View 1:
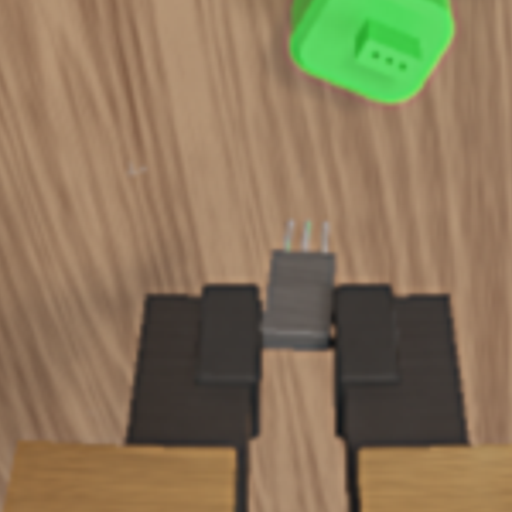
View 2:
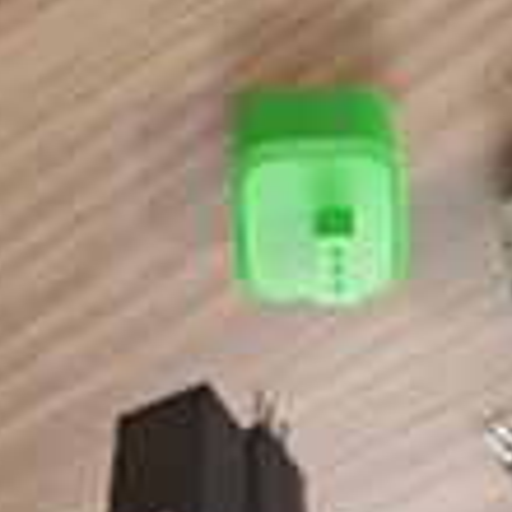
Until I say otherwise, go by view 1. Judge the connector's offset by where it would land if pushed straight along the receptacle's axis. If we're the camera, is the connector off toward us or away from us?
away from us
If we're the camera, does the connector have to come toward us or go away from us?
toward us
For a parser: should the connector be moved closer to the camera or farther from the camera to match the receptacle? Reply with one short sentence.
It should be moved closer to the camera.
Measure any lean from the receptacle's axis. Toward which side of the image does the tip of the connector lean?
Right
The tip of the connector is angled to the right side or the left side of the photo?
It is angled to the right side.
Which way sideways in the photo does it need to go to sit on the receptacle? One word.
right
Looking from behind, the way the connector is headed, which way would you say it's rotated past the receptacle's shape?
Counterclockwise.
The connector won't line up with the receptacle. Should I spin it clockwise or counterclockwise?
Spin it 25.6° clockwise.
